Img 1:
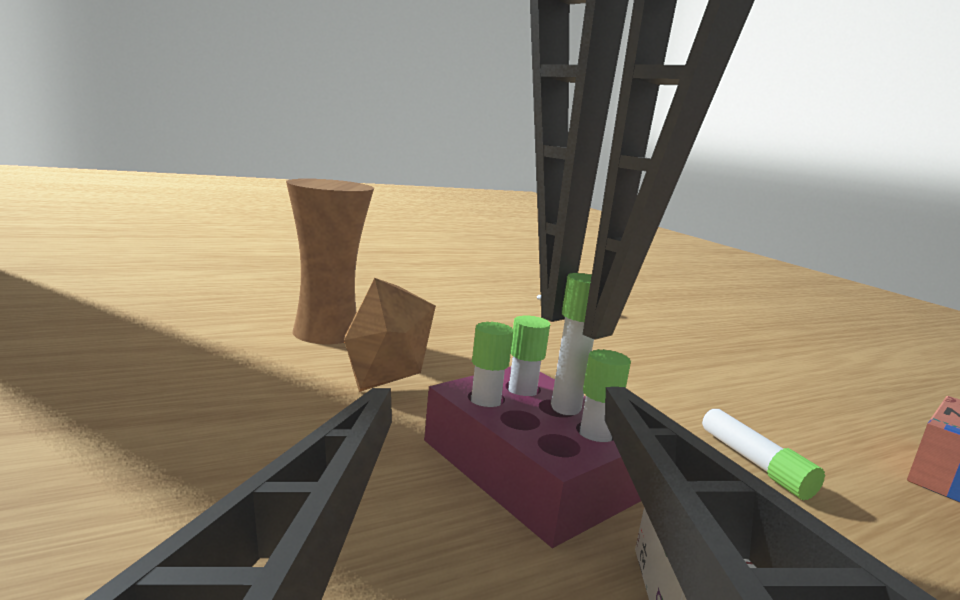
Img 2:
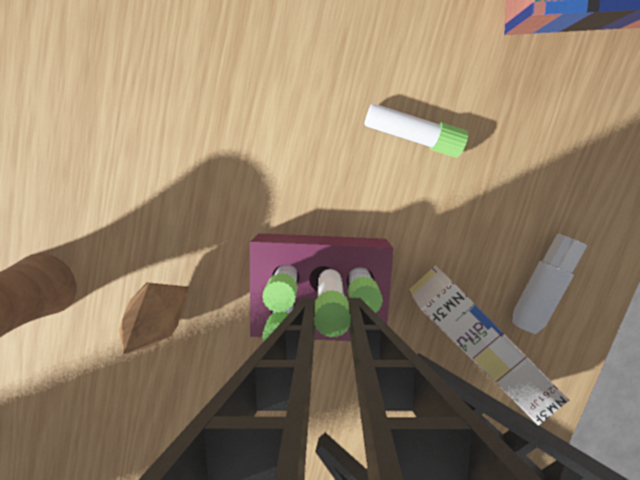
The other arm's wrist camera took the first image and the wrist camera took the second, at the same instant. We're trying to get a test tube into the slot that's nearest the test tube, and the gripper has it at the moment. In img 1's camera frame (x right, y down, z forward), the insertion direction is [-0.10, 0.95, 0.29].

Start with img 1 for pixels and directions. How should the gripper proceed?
Shift the test tube 2.7 mm to the left and 1.7 mm away from the viewer. Then guide it straight in.

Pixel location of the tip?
(565,408)

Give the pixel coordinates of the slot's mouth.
(557,408)

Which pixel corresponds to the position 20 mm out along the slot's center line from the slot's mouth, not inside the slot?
(566,352)

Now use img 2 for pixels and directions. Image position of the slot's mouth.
(323,279)

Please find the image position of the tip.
(330,279)

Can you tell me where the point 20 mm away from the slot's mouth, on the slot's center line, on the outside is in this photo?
(322,294)

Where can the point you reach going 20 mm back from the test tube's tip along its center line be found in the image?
(331,294)

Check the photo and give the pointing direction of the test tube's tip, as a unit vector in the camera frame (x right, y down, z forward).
[0.01, -0.20, 0.98]

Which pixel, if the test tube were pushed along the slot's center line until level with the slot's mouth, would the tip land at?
(330,278)

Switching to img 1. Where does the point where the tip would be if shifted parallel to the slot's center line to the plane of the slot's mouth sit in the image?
(565,411)

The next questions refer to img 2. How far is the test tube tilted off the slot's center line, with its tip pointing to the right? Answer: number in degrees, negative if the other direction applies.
0

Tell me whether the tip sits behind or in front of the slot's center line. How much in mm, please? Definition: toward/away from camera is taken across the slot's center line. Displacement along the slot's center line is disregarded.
0.3 mm in front
